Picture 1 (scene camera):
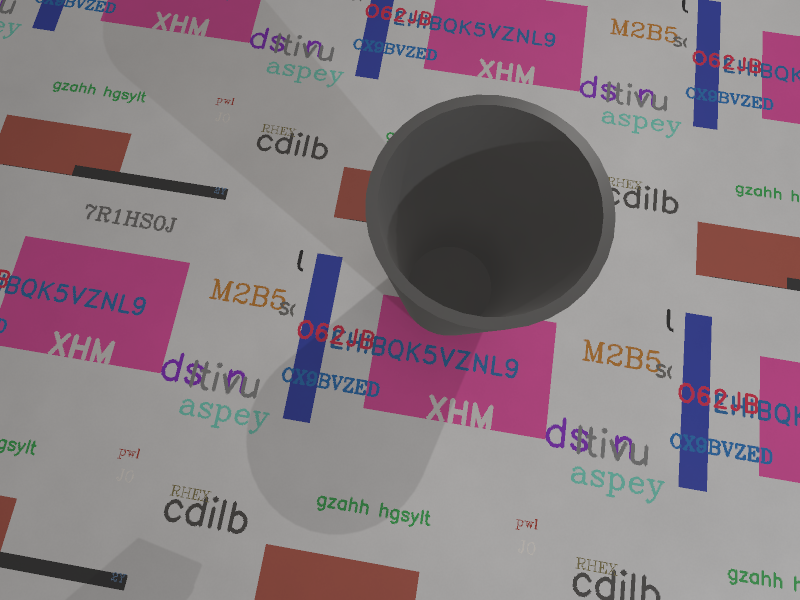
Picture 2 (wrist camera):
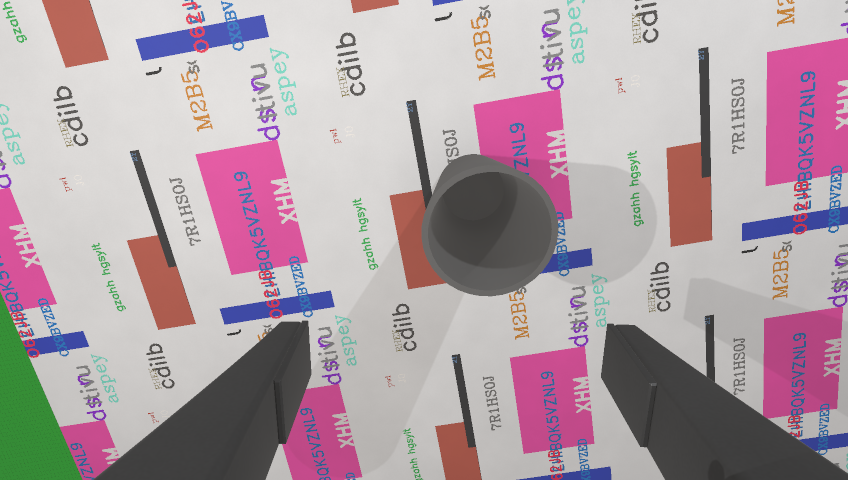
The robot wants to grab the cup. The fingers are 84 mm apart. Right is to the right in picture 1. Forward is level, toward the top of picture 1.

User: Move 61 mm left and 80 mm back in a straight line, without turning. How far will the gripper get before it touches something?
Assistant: All the way
